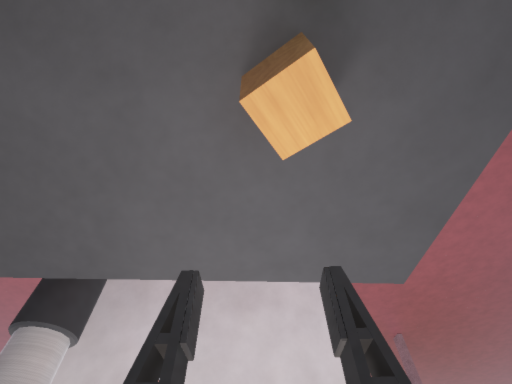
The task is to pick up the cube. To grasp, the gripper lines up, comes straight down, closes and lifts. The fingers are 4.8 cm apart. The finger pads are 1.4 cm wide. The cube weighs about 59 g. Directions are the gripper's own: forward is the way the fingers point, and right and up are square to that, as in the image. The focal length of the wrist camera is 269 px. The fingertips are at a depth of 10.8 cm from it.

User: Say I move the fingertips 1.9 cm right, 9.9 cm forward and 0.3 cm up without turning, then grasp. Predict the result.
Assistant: It slips out as the fingers close.

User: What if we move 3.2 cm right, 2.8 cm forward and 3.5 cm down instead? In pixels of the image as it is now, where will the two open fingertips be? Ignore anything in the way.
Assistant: (275, 270) and (360, 268)

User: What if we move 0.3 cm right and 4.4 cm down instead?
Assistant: (222, 329) and (316, 327)
